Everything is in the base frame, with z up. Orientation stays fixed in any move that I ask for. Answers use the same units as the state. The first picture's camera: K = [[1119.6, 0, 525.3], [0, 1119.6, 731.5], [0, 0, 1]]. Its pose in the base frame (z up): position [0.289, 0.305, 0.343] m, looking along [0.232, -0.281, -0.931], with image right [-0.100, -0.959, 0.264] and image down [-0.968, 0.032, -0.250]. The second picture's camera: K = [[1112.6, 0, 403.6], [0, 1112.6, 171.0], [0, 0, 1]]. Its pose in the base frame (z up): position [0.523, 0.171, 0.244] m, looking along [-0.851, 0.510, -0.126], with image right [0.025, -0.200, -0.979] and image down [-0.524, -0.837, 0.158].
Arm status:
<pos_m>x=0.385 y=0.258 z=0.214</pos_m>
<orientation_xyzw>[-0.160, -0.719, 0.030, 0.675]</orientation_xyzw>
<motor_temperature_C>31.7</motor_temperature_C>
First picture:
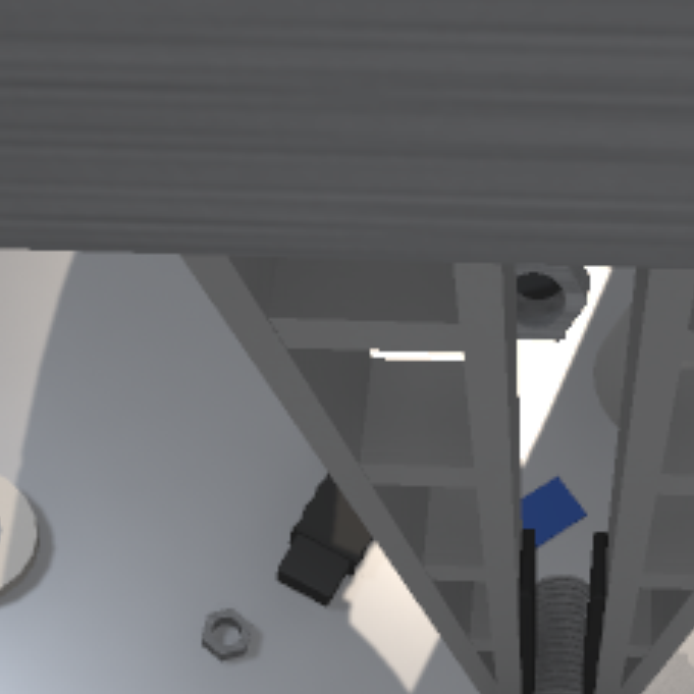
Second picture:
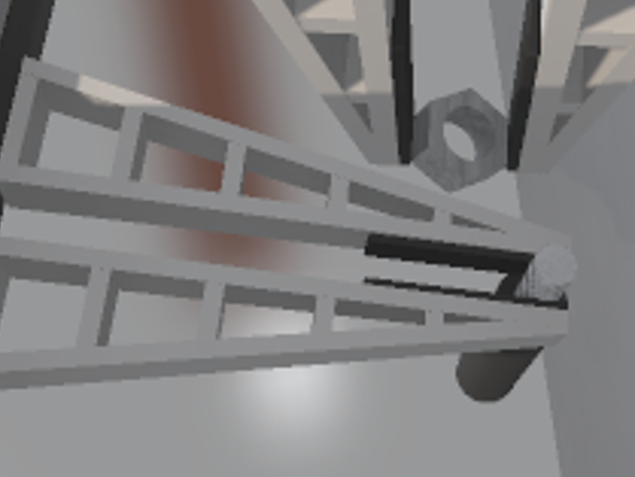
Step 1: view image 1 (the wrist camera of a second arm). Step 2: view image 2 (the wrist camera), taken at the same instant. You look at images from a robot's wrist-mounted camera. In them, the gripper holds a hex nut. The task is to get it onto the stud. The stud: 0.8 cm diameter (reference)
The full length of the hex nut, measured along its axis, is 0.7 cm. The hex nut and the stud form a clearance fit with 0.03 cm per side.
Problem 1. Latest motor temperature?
31.7 C

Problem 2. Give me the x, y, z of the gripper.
x=0.385 y=0.258 z=0.214

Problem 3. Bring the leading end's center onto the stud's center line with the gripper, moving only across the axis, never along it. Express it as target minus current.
x=-0.002 y=-0.011 z=-0.021

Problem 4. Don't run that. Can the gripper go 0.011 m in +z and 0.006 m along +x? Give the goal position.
x=0.391 y=0.258 z=0.225
